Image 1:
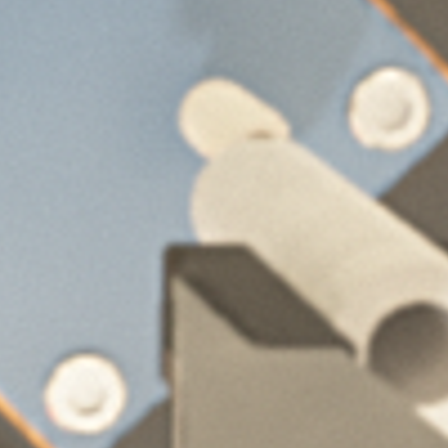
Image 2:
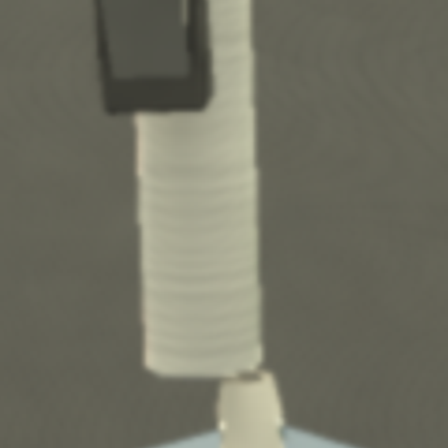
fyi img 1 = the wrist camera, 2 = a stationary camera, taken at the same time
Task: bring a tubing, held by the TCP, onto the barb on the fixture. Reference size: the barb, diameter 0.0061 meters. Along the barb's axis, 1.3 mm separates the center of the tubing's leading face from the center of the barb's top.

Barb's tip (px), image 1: (260, 150)
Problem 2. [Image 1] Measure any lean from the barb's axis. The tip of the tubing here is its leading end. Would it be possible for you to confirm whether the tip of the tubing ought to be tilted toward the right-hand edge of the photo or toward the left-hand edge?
It ought to be tilted toward the left-hand edge.
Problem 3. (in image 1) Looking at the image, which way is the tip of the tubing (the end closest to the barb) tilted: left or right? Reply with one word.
right
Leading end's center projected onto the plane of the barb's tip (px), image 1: (257, 201)
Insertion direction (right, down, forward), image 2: [0.05, 0.96, 0.26]
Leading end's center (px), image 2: (203, 365)
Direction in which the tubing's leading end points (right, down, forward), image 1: [0.06, -0.10, 0.99]
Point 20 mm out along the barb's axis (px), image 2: (234, 171)
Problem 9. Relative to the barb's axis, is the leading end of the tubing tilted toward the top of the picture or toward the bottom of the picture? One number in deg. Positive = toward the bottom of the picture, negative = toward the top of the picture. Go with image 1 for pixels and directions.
1
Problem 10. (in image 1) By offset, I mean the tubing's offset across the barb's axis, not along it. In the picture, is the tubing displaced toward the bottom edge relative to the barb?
Yes
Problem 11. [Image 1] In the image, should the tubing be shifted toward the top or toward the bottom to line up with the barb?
Toward the top
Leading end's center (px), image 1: (261, 205)
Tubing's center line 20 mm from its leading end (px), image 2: (196, 156)
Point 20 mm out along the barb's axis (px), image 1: (330, 204)
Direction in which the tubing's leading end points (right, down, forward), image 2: [0.02, 0.97, 0.22]
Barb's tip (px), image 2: (247, 378)
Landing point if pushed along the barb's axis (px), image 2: (204, 378)
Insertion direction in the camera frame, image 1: [0.02, -0.13, 0.99]
